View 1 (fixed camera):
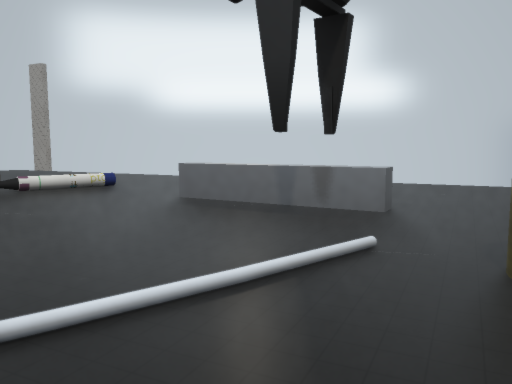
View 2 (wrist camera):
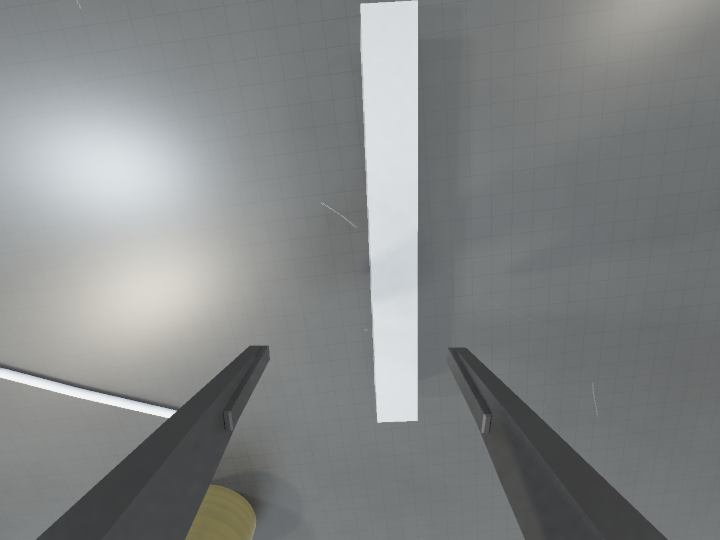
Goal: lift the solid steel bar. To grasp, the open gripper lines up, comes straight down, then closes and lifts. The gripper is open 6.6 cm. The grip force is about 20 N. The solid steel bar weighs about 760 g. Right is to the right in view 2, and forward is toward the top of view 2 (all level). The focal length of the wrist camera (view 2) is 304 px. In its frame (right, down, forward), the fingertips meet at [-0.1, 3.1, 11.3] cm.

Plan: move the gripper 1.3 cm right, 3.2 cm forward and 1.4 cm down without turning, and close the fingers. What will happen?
The fingers miss it, and close on air.

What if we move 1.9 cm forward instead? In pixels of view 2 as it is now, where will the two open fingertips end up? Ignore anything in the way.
[265, 304] and [450, 307]

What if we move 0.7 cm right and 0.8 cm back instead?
[288, 372] and [462, 373]

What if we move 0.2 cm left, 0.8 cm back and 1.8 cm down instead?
[279, 347] and [429, 349]

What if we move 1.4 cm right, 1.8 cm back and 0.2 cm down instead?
[309, 389] and [476, 391]

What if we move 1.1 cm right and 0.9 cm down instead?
[304, 340] and [468, 342]

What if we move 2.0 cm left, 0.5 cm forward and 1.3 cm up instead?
[197, 359] and [397, 361]

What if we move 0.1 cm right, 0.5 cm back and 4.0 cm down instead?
[295, 319] and [426, 321]
